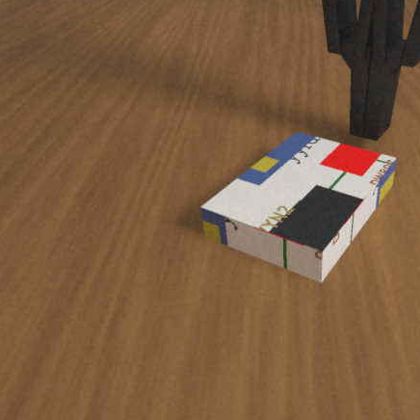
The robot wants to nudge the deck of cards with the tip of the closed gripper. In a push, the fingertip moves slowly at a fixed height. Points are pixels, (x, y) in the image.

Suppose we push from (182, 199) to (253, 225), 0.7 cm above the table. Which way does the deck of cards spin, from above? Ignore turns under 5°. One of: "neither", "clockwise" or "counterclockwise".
counterclockwise
